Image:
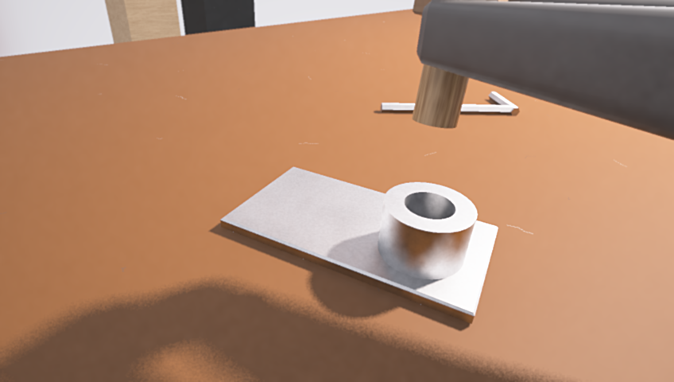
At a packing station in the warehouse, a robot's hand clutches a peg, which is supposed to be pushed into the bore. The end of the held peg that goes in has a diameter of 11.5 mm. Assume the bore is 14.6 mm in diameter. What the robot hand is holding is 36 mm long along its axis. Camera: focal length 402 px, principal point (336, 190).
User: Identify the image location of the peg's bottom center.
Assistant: (434, 122)
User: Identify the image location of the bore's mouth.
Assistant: (429, 204)
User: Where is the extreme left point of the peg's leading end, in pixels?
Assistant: (411, 117)
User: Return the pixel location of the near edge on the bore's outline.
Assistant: (427, 218)
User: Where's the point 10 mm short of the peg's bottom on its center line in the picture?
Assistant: (443, 82)
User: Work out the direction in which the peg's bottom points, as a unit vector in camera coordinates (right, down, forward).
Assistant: [-0.14, 0.91, 0.39]
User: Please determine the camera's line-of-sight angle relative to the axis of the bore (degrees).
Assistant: 59°
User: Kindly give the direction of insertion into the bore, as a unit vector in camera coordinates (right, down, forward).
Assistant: [-0.06, 0.86, 0.51]
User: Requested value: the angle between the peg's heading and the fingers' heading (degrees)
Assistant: 90°
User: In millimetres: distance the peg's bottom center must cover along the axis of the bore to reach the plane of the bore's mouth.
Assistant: 24 mm
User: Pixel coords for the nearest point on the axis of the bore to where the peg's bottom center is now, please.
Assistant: (446, 125)
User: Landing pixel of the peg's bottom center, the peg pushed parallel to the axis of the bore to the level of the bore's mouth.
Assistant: (419, 201)
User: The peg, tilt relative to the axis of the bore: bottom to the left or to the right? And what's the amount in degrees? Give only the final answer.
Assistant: Left, 2°
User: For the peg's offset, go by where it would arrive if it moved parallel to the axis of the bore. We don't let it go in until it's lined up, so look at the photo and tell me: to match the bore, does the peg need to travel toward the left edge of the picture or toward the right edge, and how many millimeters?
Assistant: Toward the right edge, 3 mm
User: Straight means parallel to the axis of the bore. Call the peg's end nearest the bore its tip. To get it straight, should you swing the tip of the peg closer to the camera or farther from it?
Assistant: farther
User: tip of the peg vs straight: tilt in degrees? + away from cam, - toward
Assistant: -8°
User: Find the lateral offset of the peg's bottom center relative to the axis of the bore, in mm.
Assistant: 3 mm
